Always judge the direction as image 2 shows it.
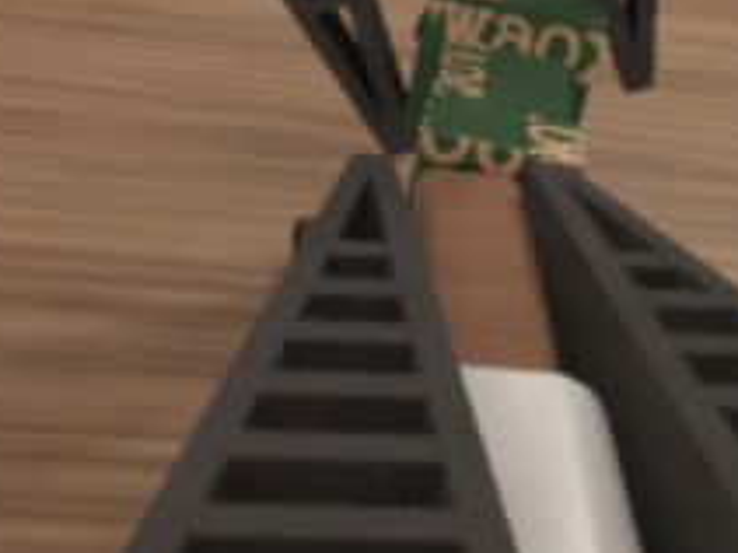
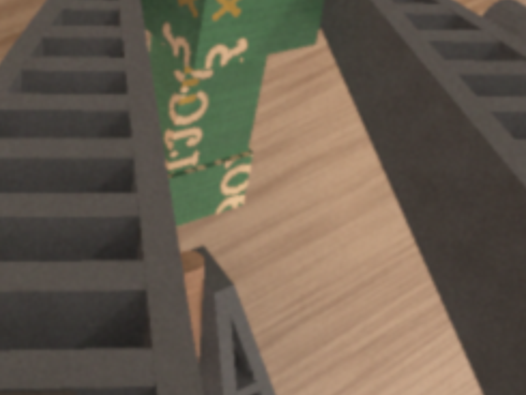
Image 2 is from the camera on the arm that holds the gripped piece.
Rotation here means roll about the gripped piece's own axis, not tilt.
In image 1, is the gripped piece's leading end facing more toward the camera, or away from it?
Toward
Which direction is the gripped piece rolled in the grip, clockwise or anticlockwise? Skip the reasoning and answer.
Anticlockwise
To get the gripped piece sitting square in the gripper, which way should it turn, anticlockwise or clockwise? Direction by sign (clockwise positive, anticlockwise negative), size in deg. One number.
28
